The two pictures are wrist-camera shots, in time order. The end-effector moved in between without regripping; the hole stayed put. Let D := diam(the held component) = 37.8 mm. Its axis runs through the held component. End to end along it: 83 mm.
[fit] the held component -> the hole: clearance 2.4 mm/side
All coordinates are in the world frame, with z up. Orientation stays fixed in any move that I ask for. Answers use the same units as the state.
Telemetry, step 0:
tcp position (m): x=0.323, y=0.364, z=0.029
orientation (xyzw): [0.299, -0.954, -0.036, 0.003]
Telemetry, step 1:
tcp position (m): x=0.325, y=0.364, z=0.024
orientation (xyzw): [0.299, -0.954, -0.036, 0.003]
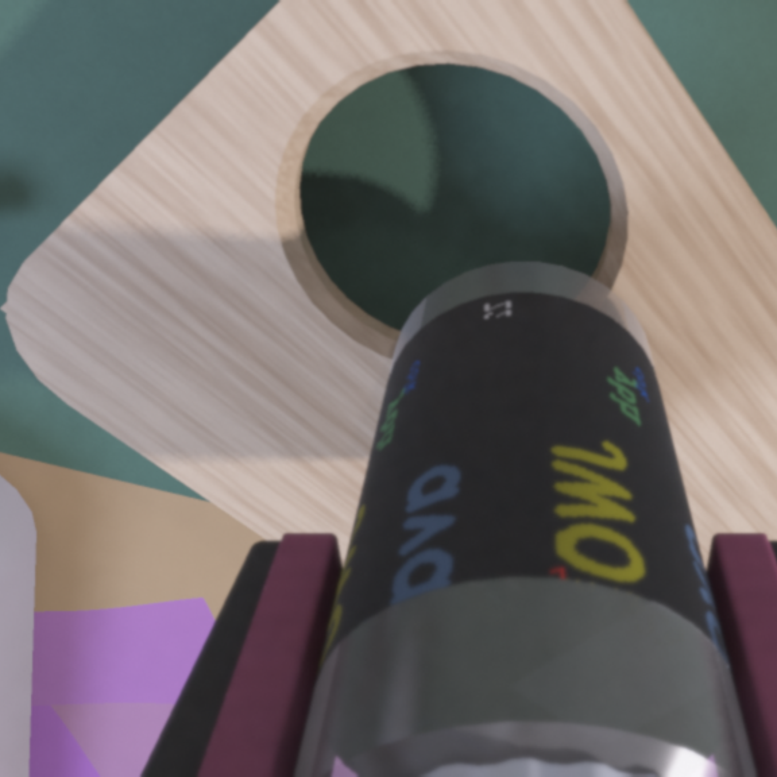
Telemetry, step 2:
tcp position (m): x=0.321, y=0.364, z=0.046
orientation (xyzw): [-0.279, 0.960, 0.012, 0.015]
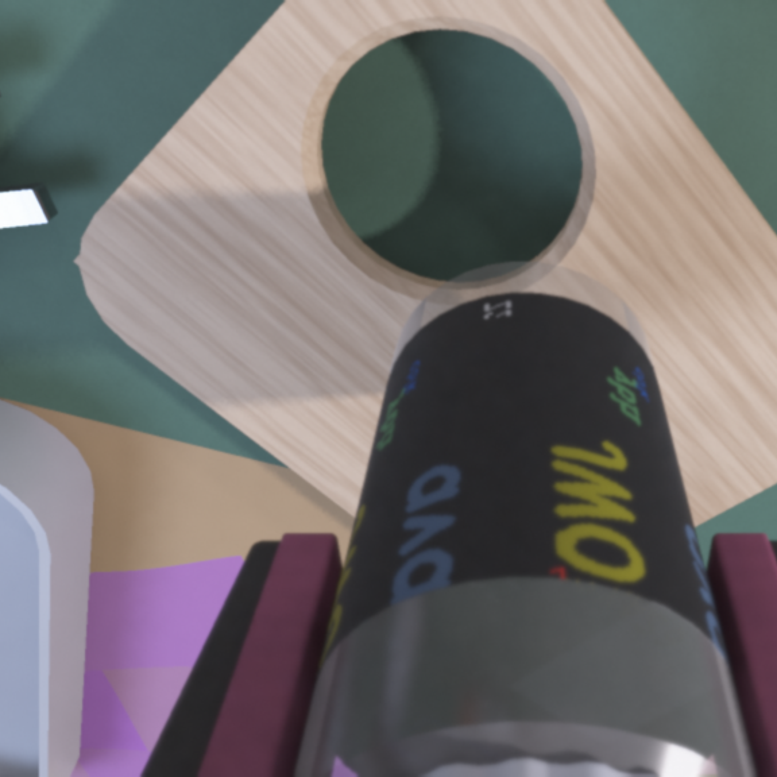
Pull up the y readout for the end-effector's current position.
0.364
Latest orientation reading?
[-0.279, 0.960, 0.012, 0.015]
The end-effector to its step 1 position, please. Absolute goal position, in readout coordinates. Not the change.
x=0.325, y=0.364, z=0.024
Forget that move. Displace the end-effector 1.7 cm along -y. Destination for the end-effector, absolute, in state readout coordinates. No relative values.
x=0.321, y=0.347, z=0.046
